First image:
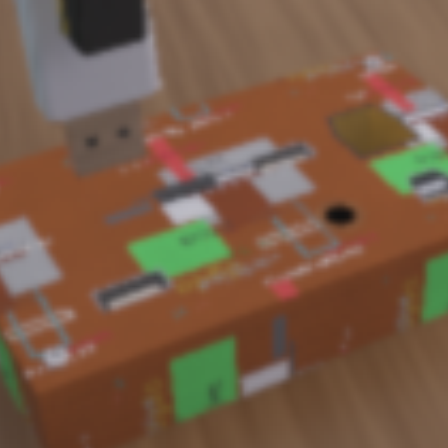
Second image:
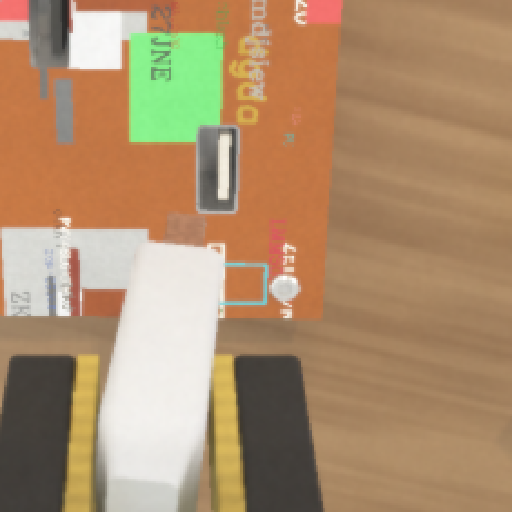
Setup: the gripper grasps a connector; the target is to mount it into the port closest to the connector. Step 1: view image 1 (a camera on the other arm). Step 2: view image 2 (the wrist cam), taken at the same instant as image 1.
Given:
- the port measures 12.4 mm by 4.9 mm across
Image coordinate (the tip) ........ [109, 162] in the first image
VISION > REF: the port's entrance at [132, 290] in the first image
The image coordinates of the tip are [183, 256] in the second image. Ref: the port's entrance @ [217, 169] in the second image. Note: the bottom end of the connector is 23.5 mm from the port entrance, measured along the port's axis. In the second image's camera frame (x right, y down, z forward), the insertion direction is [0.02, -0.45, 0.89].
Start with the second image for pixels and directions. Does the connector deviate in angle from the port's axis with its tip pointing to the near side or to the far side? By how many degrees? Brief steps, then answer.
If it were straight, the connector would be seen about 30° from end-on
It's seen about 32° from end-on
Its back end leans 32 - 30 = 2° to the far side, so its tip points to the near side
Answer: Near side, 2°
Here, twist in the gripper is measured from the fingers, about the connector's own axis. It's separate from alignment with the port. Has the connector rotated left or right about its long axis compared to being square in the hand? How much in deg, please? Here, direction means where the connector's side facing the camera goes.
Right, 4°
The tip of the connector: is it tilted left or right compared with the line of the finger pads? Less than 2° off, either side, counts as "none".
Right
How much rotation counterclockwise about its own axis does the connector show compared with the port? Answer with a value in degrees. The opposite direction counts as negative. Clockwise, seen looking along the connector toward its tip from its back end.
-4
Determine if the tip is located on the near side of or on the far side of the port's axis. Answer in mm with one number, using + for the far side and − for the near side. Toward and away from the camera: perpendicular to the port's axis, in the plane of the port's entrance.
-0.2
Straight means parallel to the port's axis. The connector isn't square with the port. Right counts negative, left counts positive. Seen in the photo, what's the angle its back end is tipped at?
5°
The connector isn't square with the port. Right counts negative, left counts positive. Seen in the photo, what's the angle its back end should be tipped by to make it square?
-5°
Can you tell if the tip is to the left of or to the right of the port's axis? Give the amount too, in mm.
Left, 4.5 mm
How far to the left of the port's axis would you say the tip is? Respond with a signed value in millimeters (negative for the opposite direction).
4.5
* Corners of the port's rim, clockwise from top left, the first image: [93, 293], [159, 270], [171, 286], [104, 310]
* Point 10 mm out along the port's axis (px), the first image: [126, 243]
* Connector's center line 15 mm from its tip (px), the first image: [94, 79]
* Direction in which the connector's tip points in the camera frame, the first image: [0.05, 0.76, 0.65]
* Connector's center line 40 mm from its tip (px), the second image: [147, 477]
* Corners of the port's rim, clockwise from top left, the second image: [199, 127], [237, 127], [234, 211], [198, 210]
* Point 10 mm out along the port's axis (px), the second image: [218, 204]
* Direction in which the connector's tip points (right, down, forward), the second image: [0.10, -0.48, 0.87]
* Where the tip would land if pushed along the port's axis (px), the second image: [184, 168]
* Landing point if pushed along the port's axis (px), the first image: [122, 275]
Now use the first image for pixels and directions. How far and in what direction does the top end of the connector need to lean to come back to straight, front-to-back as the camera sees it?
4° toward the camera
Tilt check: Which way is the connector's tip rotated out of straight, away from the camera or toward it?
The tip is rotated 4° toward the camera.
